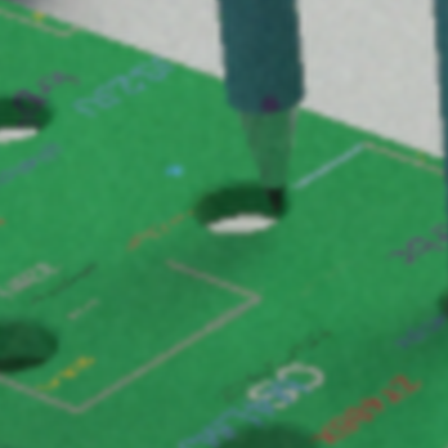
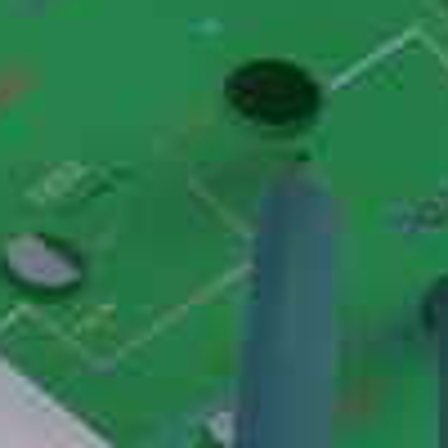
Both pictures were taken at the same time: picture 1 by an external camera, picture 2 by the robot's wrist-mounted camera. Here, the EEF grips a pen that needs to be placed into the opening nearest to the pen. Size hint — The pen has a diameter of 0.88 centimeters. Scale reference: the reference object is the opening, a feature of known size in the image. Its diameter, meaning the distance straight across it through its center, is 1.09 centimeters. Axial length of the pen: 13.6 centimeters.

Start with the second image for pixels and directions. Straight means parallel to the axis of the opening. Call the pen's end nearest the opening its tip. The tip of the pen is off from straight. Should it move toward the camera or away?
toward
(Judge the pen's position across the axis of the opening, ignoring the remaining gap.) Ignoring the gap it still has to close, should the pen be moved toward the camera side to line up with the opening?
Yes
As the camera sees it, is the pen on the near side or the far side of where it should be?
the far side
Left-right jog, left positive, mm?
4.0 mm
